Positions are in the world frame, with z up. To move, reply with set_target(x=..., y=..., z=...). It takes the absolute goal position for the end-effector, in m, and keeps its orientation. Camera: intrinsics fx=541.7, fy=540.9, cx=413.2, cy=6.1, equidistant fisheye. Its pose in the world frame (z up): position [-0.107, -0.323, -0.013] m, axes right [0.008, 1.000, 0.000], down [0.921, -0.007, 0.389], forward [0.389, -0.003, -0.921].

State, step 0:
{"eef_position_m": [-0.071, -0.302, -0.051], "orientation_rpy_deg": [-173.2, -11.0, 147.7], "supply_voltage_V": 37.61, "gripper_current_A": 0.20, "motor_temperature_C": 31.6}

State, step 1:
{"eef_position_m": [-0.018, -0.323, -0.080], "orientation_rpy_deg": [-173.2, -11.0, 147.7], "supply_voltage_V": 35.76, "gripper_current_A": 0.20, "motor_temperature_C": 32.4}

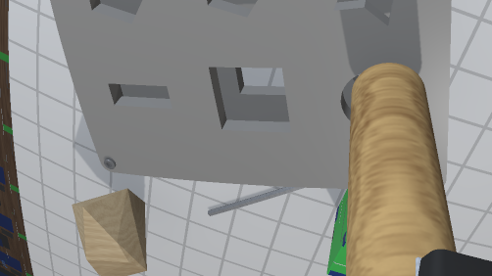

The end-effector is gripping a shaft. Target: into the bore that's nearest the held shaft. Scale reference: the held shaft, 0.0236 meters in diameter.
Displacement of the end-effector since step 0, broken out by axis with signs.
[0.053, -0.021, -0.029]
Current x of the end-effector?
-0.018 m
